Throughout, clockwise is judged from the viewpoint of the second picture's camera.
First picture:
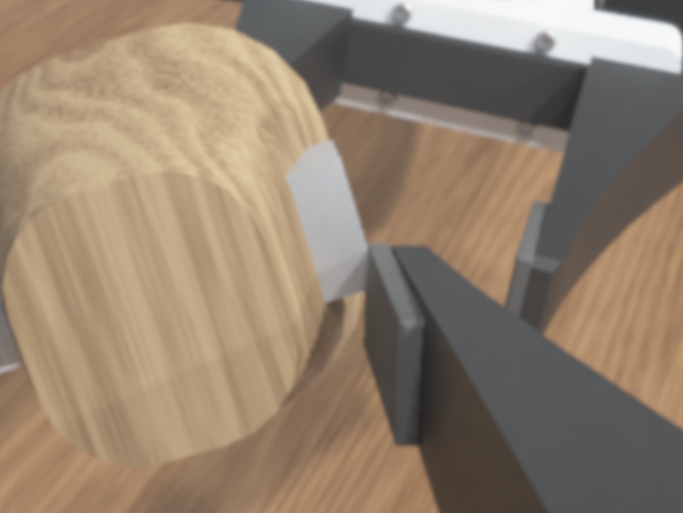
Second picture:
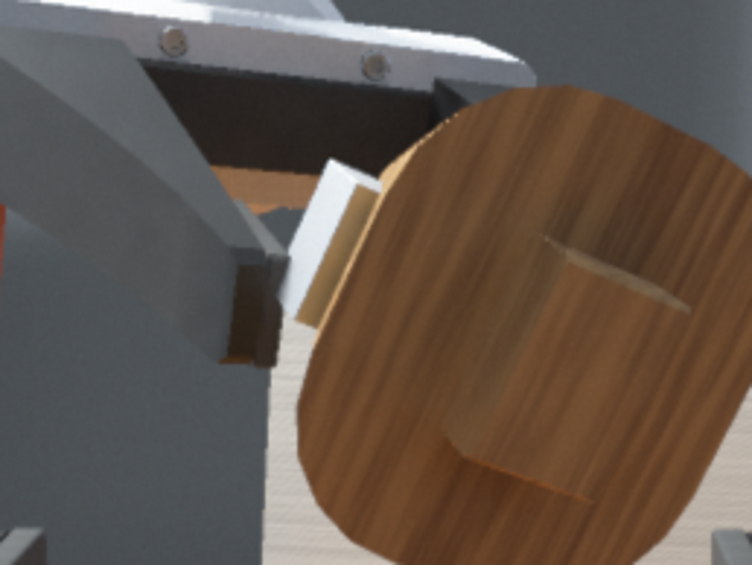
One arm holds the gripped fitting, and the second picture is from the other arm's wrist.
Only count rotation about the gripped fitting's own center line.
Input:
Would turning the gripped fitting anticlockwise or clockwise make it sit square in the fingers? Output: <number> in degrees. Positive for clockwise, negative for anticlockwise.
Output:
-17
